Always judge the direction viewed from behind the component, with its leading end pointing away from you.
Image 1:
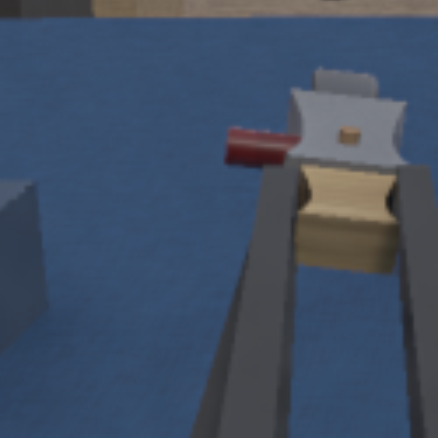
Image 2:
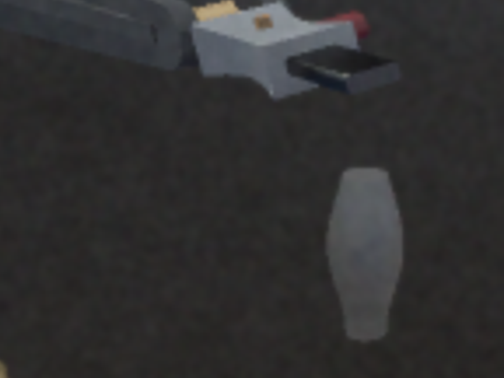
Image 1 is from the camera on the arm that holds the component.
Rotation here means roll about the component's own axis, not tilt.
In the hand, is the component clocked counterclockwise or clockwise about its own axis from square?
Clockwise

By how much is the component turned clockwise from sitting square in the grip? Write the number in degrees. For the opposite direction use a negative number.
8

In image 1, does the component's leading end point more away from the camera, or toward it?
Away
